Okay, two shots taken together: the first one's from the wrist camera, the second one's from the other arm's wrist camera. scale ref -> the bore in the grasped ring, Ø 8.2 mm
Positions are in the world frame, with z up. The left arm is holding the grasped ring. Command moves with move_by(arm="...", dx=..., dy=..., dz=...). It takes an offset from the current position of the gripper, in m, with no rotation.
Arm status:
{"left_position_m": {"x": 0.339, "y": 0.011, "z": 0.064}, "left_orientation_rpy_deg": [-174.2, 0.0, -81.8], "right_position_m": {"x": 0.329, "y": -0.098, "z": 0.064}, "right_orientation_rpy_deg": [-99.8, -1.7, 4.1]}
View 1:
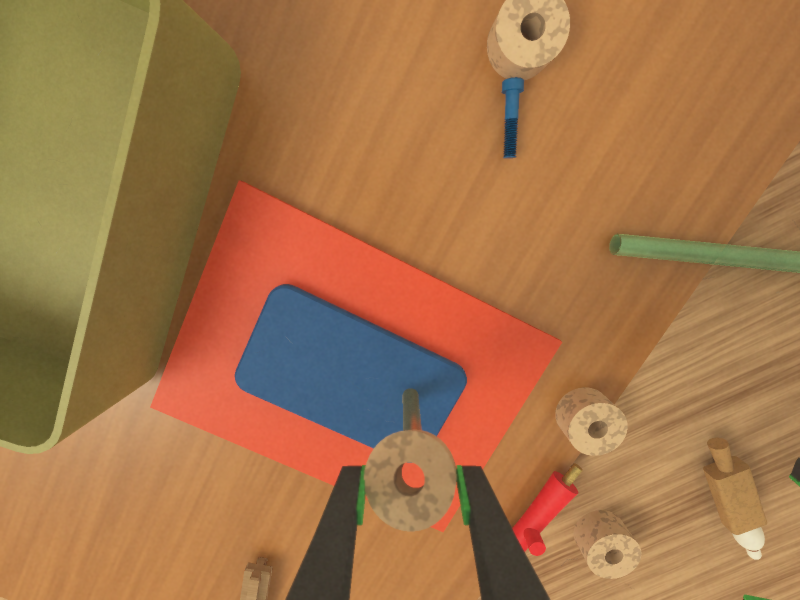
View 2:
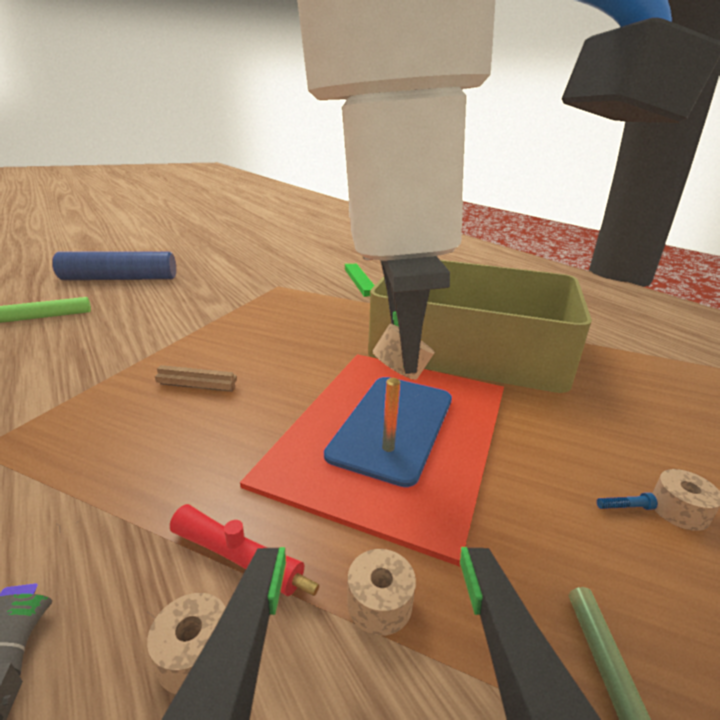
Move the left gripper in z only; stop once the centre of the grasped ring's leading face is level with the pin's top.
move_by(arm="left", dx=0.000, dy=0.000, dz=-0.009)

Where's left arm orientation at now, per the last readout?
[-174.2, 0.0, -81.8]

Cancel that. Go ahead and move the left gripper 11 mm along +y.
move_by(arm="left", dx=0.000, dy=0.011, dz=0.000)
